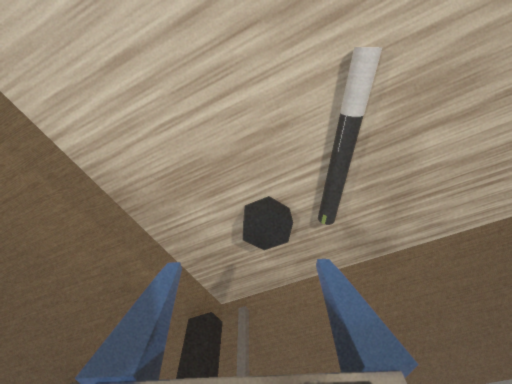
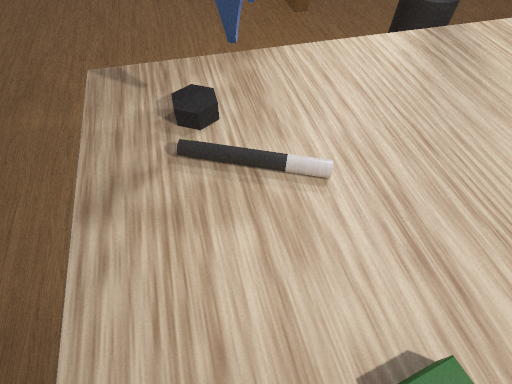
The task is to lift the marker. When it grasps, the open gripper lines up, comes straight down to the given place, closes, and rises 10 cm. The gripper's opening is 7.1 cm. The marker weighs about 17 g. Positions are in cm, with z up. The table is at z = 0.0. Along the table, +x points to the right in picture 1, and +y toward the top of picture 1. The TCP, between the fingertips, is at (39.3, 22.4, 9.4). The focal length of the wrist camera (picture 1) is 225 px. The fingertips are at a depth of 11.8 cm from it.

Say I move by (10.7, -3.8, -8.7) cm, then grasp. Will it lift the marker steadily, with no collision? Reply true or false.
false

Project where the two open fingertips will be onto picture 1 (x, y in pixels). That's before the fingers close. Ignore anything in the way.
(324, 211) and (398, 210)

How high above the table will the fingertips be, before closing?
0.7 cm

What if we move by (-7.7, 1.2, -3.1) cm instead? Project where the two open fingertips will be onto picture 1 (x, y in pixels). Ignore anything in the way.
(60, 212) and (180, 210)

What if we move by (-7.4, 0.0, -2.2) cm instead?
(63, 238) and (184, 235)

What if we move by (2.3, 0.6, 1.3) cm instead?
(222, 279) and (373, 275)
